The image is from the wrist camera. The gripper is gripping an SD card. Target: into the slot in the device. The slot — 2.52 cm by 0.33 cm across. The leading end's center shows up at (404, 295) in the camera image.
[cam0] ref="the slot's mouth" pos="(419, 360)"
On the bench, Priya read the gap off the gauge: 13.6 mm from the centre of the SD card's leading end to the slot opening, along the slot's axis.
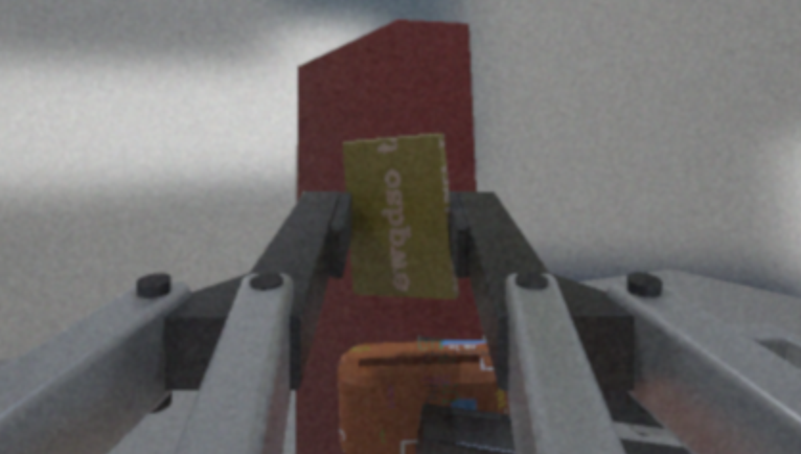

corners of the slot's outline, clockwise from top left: (359, 357), (479, 354), (481, 362), (358, 366)
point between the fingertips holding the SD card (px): (399, 213)
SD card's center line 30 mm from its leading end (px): (391, 147)
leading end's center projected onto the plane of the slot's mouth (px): (406, 360)
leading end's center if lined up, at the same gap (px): (417, 295)

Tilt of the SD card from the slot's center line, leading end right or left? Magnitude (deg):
right, 3 deg

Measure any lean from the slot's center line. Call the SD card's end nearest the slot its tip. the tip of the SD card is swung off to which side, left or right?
right

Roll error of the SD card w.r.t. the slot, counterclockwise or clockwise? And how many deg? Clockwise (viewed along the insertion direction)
clockwise, 30 deg

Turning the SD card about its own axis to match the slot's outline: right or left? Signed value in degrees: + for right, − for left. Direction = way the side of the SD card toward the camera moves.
30

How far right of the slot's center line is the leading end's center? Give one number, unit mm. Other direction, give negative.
-2.8

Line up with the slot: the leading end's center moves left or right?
right

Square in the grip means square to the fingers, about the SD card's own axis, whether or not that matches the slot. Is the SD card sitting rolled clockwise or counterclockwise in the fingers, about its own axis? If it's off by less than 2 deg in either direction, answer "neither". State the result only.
clockwise

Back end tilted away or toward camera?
away

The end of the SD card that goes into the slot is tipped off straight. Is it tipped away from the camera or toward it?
toward
